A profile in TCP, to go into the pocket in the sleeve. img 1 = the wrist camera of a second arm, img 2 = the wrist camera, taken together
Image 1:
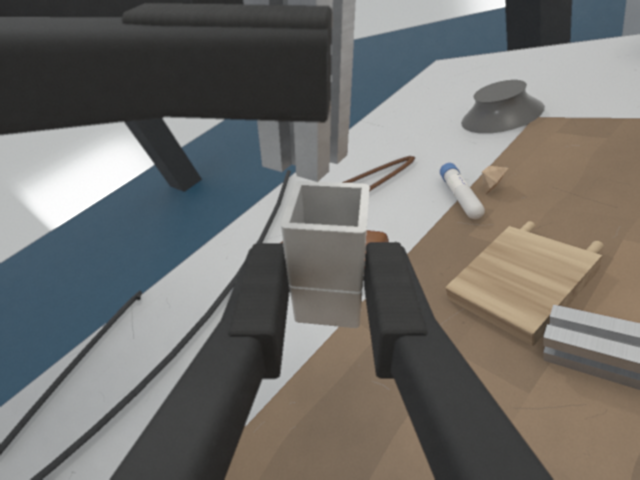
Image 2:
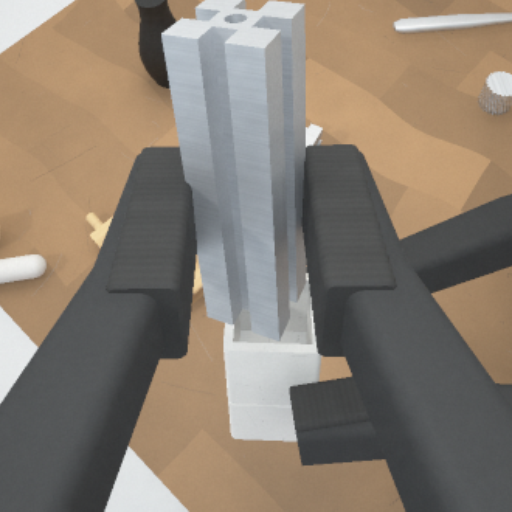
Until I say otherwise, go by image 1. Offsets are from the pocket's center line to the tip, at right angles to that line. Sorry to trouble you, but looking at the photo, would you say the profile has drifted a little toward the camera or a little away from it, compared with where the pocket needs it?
away
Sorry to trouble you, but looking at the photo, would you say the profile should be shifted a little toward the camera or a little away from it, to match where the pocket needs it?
toward
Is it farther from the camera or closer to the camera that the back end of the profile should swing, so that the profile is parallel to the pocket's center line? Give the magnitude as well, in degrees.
2° closer
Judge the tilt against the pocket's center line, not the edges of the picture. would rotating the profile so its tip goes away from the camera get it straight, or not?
yes
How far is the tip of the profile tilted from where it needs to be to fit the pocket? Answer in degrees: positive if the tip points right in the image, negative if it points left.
-2°
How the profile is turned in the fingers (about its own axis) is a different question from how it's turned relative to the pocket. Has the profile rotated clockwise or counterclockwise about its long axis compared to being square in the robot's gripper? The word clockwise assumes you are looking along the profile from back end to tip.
Clockwise
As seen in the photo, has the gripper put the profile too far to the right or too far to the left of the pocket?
It has put it too far to the left.
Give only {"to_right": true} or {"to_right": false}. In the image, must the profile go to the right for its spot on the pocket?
{"to_right": true}
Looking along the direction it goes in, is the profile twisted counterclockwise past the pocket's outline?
No.
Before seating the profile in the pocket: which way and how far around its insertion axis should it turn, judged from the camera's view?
counterclockwise 21°
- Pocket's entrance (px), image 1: [327, 204]
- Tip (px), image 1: [306, 160]
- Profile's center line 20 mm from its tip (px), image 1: [303, 72]
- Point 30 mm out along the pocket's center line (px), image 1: [324, 81]
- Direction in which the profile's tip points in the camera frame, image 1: [0.00, 0.77, 0.64]
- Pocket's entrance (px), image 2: [273, 309]
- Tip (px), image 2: [258, 299]
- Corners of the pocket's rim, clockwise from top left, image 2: [237, 278], [309, 280], [312, 344], [232, 342]
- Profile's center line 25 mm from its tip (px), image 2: [250, 204]
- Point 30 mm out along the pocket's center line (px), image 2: [273, 209]
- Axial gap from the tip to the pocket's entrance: 10.6 mm
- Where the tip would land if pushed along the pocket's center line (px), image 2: [258, 330]
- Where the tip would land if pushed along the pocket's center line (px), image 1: [308, 196]
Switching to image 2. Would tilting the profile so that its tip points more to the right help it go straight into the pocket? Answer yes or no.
no
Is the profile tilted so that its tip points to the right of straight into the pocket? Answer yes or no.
yes
